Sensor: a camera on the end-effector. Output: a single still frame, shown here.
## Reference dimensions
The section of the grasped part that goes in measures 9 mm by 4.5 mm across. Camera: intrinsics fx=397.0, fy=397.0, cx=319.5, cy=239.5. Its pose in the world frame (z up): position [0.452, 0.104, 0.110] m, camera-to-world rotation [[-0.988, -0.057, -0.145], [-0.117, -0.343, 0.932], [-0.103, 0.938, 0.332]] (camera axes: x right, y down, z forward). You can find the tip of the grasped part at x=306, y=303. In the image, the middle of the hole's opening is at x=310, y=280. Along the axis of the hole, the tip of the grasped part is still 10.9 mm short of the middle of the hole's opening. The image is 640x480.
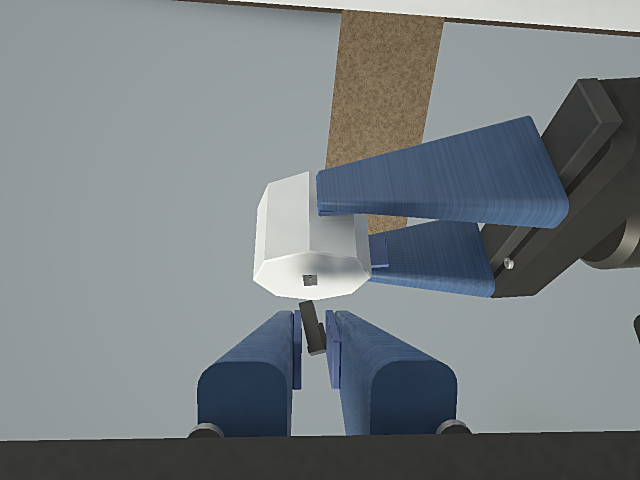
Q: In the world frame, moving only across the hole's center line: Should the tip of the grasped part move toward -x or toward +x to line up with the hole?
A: -x
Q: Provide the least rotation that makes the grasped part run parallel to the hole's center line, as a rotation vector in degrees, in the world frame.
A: [6, 9, 10]
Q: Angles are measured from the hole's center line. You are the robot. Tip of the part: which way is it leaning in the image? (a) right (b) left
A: b
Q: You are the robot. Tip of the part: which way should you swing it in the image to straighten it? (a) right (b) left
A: a
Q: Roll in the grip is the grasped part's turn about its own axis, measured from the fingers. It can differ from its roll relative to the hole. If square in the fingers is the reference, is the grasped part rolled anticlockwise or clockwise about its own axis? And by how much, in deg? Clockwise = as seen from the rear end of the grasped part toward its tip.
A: Anticlockwise, 7°
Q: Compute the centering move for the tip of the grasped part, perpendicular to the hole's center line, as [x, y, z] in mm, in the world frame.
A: [-2.1, 3.7, 4.3]
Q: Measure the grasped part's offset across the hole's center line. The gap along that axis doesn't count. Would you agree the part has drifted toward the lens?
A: Yes
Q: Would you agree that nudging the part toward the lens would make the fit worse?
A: Yes
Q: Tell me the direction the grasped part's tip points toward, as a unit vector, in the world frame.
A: [0.23, 0.67, -0.71]
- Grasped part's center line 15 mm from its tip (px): x=317, y=350
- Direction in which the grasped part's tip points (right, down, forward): [-0.23, -0.90, 0.36]
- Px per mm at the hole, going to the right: 2.8
